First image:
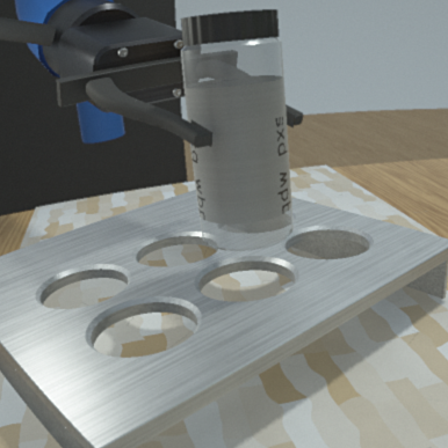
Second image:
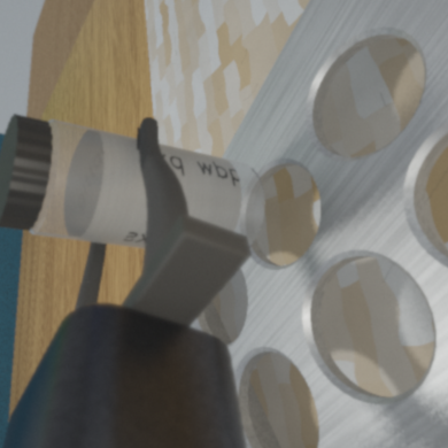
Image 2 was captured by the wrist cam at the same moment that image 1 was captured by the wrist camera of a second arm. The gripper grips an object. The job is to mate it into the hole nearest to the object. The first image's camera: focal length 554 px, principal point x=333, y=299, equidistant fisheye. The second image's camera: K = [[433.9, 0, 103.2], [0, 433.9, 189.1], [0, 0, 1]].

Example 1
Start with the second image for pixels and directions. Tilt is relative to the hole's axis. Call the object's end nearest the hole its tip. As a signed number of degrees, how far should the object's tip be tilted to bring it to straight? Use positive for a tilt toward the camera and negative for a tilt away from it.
+1.7°

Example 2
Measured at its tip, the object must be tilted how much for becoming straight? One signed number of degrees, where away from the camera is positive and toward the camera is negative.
-1.7°

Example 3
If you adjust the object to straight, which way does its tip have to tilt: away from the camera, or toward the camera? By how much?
Toward the camera, 1.7 degrees

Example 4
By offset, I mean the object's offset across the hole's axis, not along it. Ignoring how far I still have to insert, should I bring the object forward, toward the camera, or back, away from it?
I should bring it forward.

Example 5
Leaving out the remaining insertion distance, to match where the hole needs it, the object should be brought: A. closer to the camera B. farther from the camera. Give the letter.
A

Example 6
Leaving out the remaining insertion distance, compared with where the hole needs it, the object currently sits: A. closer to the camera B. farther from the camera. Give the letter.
B

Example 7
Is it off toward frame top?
No

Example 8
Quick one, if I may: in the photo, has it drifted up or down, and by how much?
Down, 1.8 mm

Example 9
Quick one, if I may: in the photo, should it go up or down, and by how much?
Up, 1.8 mm
